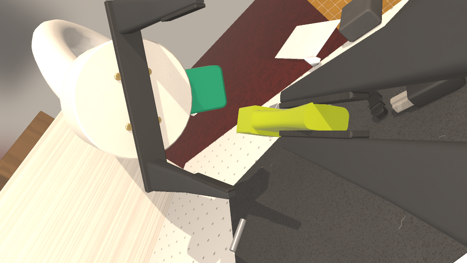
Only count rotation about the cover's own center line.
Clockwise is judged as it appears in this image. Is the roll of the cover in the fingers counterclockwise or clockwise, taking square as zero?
Clockwise
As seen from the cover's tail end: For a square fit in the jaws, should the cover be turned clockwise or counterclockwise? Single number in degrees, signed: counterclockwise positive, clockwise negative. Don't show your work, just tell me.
7
